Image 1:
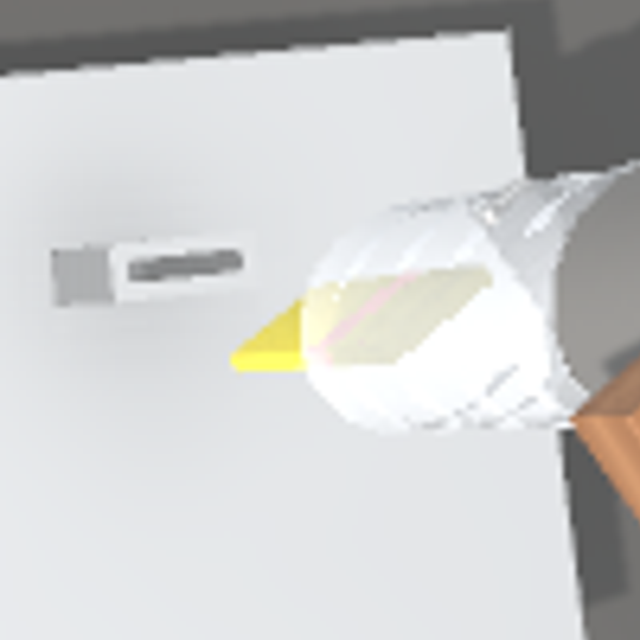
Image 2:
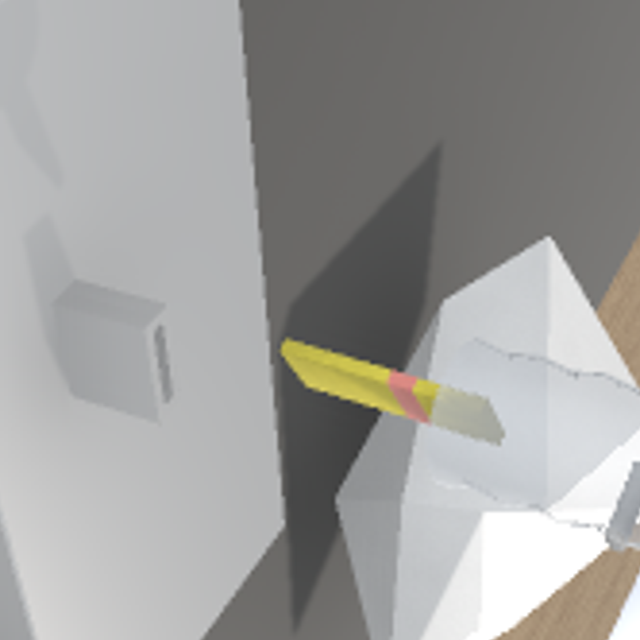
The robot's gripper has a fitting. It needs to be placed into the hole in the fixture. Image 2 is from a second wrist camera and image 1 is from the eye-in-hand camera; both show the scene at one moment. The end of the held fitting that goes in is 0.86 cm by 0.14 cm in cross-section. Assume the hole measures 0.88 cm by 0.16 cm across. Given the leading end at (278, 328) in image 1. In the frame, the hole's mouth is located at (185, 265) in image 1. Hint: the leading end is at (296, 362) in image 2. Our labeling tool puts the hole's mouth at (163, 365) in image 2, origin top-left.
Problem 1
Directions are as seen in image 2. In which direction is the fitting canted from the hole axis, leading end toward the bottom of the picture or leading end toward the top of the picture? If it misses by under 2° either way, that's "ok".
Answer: ok

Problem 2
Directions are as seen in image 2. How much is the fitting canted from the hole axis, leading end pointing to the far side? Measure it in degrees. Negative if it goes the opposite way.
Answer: 1

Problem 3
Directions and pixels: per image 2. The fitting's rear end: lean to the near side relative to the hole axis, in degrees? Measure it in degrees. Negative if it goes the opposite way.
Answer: 1

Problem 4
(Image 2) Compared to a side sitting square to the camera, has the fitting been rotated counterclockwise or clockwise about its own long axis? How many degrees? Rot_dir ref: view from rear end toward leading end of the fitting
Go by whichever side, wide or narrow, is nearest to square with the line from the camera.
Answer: 17° clockwise

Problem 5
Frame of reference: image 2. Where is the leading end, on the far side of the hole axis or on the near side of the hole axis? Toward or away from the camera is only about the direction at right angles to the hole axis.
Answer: Far side

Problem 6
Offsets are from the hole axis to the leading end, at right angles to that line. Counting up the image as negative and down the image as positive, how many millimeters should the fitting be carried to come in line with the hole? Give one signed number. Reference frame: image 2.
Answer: +3.6 mm

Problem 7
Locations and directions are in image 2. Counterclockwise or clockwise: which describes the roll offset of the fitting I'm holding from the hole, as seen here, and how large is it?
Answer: Counterclockwise, 30°.

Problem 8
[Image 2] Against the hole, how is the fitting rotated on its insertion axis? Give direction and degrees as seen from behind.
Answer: Anticlockwise 30°
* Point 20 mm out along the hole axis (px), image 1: (328, 253)
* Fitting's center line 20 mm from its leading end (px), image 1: (444, 312)
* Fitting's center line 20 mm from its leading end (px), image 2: (500, 424)
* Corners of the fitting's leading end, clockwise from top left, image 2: (285, 338), (311, 373), (306, 386), (279, 351)
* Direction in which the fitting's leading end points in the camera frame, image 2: [-0.83, -0.31, 0.47]
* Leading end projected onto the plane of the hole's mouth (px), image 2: (188, 332)
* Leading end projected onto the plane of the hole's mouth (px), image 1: (198, 331)
